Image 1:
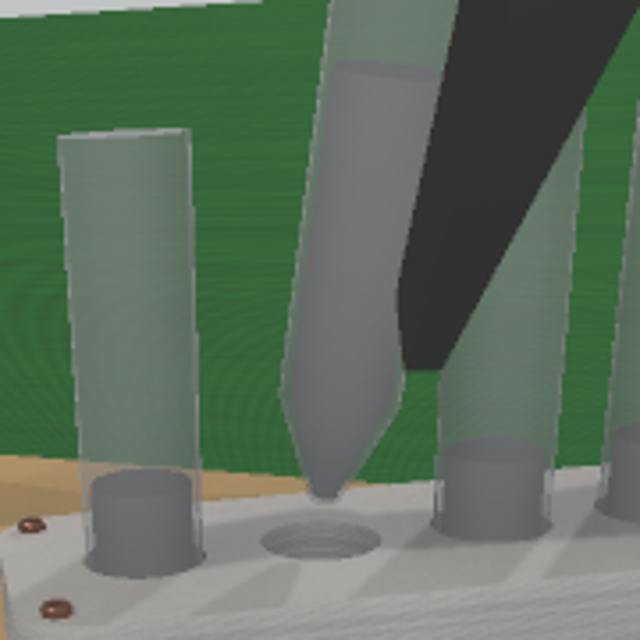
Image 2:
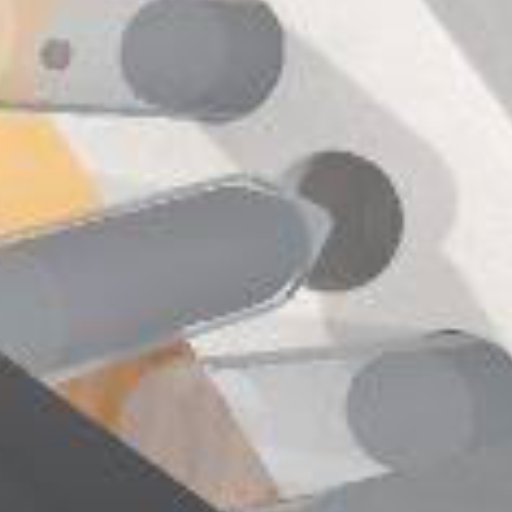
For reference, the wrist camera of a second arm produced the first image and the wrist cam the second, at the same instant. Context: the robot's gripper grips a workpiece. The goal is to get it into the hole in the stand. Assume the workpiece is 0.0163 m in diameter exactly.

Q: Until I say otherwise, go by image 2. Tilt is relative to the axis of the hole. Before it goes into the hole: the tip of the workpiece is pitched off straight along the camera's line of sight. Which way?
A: Toward the lens
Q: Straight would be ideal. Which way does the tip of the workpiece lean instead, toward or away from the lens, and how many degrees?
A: Toward the lens, 4°
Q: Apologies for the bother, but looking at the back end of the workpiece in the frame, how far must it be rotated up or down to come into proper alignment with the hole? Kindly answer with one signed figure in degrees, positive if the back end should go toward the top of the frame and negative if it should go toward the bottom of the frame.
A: +9°
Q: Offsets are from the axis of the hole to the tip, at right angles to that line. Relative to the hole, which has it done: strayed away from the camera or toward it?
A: toward
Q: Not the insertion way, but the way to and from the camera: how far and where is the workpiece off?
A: 1.1 mm too close to the camera
